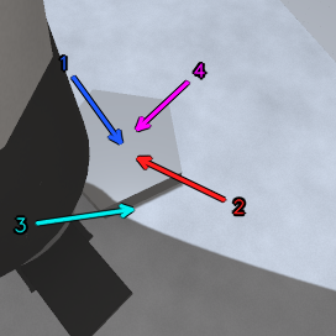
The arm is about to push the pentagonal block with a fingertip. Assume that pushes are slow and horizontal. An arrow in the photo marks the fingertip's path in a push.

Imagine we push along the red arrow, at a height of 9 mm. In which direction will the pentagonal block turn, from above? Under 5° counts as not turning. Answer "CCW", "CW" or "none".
none

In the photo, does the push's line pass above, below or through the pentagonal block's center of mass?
Through it

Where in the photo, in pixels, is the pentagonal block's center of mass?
(119, 147)

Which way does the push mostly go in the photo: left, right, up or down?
left

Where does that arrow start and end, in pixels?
From (223, 199) to (138, 158)
